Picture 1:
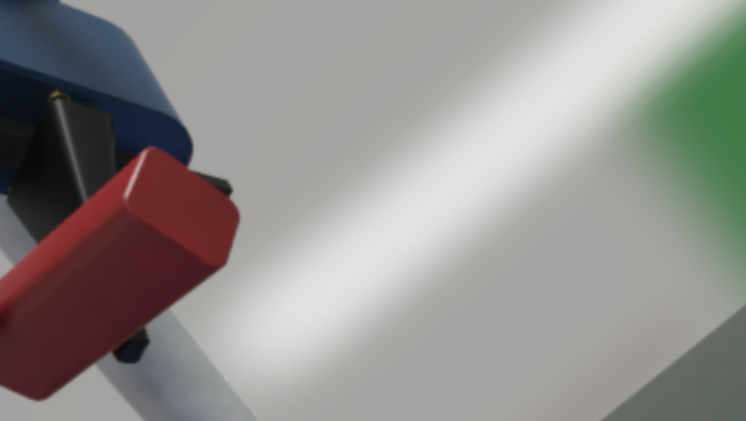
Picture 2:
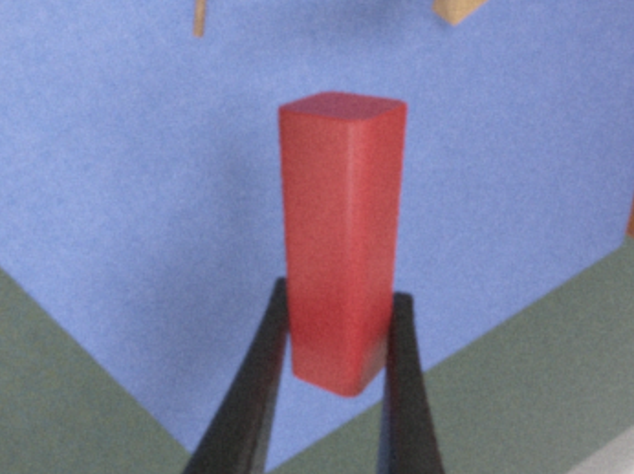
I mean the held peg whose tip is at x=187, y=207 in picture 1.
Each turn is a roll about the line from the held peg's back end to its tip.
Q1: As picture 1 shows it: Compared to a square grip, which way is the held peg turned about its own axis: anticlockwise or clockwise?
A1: clockwise

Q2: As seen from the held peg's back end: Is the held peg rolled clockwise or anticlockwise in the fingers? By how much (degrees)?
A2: anticlockwise, 27°

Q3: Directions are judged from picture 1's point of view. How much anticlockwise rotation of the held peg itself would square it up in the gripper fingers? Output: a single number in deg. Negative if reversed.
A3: +27
